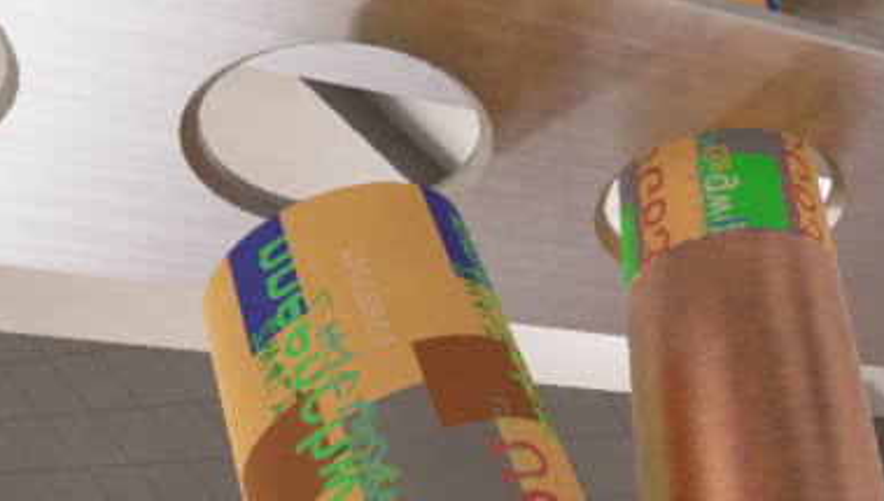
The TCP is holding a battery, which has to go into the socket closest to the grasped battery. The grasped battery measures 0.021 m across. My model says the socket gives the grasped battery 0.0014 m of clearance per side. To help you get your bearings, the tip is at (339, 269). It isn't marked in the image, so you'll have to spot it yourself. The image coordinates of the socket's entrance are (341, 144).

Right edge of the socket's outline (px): (477, 154)
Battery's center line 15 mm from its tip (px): (389, 419)
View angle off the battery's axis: 53 deg
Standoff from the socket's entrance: 0.0110 m
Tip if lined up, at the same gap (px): (324, 248)
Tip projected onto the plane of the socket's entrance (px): (355, 165)
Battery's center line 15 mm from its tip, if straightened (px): (314, 443)
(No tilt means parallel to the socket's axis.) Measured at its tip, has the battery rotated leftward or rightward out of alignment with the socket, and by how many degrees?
Leftward, 20°
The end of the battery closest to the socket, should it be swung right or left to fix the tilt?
It should be swung right.
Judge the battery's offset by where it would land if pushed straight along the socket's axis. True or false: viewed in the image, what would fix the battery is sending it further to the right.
False
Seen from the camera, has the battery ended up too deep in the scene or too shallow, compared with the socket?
Too deep
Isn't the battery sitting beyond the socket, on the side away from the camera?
Yes
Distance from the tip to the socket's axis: 0.0032 m
